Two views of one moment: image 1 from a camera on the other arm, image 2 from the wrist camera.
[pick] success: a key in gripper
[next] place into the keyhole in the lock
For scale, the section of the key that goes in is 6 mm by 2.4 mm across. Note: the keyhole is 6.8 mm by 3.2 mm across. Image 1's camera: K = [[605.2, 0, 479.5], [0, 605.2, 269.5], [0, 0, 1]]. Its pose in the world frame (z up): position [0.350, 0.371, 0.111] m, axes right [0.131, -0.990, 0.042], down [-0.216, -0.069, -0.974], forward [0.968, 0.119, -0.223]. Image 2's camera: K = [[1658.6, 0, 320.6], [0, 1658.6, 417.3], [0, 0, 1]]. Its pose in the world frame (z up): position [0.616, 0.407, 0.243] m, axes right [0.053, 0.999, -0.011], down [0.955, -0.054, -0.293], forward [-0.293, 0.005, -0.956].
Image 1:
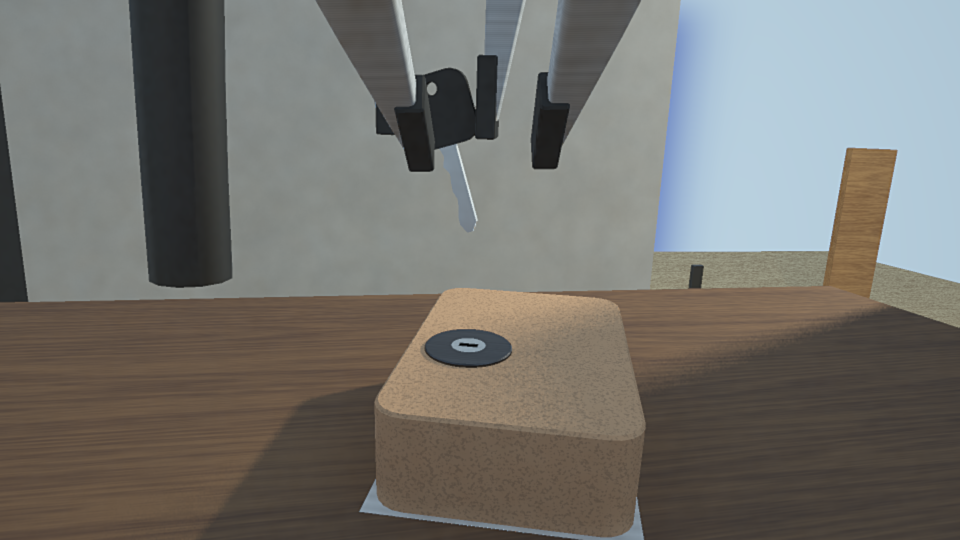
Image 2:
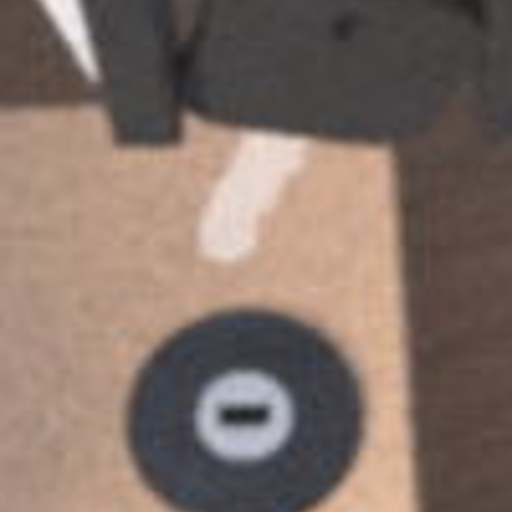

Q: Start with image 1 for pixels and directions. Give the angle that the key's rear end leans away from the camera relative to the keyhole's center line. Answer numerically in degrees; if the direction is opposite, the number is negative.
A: 5

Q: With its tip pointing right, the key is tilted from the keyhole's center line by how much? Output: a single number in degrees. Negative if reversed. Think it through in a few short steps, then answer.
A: Tip at [470, 231]
50 mm back along its center line: [429, 78]
If it were straight, that would be at [475, 72]
The difference has a component of 46.4 px left
At about 3.22 px/mm, that's 46.4 / 3.22 = 14.4 mm
Its rear end leans asin(14.4 / 50) = 17° that way, so its tip points right
Final answer: 17

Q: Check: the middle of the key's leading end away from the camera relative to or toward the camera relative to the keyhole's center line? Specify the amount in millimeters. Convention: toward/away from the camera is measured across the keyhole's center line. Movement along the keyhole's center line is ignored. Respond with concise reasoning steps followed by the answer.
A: Image 1: tip at [470, 231], keyhole at [468, 345]
Image 2: tip at [220, 251], keyhole at [244, 415]
Let g be the gap along the axis, d the offset away from image 1's camera, and s the offset to the right in image 1
s ≈ -0.4 mm
In image 1 it looks 37.4 mm out along the axis: 0.91 g + 0.41 d = 37.4
In image 2 it looks 17.7 mm out along the axis: 0.37 g - 0.93 d - 0.03 s = 17.7
Solving: g = 42.1 mm, d = -2.3 mm
Final answer: Toward, 2.3 mm

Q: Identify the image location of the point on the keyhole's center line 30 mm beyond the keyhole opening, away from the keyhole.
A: [470, 264]

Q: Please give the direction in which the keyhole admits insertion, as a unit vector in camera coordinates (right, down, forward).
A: [-0.03, 0.96, 0.29]

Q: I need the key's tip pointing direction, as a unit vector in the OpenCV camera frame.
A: [0.26, 0.94, 0.21]

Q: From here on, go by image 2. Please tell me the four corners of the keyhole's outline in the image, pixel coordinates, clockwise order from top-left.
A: [217, 405], [270, 403], [271, 425], [218, 428]

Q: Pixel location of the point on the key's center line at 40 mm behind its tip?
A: [328, 55]

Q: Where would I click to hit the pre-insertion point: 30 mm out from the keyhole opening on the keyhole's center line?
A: [229, 319]

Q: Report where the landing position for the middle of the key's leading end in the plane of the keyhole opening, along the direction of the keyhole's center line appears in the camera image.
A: [243, 397]

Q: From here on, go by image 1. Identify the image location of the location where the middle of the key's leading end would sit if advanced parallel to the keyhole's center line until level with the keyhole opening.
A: [467, 348]
